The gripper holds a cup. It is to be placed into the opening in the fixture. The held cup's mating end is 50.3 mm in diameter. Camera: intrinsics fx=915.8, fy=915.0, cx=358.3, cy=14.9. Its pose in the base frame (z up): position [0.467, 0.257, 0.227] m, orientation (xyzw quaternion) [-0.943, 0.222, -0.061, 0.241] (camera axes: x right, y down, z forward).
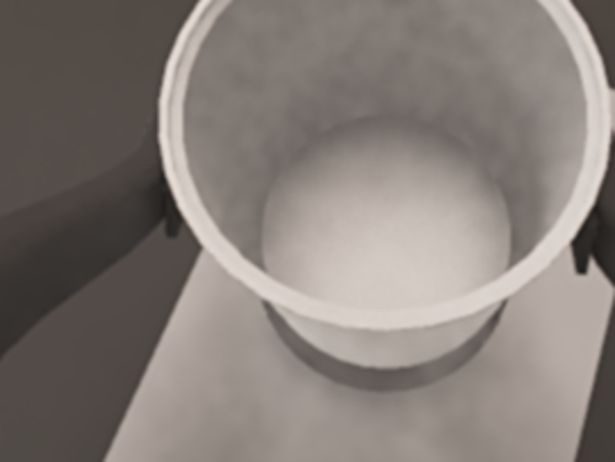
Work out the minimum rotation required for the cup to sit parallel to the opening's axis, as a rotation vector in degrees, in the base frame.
[1, 2, 0]

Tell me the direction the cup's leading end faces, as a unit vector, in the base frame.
[0.03, -0.02, -1.00]

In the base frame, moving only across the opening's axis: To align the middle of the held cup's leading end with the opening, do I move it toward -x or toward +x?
+x

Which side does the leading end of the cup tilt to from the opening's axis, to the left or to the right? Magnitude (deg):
right, 2°

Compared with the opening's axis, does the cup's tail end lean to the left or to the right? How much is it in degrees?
left, 2°

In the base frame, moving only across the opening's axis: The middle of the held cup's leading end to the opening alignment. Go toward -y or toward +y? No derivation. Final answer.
+y

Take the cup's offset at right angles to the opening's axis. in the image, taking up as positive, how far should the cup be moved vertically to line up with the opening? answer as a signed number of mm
+1 mm

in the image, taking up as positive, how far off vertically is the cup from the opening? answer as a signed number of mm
-1 mm

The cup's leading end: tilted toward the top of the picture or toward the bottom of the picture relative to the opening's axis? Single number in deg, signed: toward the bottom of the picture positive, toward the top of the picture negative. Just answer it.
0
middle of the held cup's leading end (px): [385, 231]
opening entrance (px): [383, 254]
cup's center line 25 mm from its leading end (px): [384, 190]
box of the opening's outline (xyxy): [255, 134, 511, 392]
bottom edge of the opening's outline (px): [385, 392]
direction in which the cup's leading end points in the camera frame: [0.03, 0.49, 0.87]
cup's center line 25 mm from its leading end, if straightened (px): [390, 191]
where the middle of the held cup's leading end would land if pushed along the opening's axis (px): [382, 259]
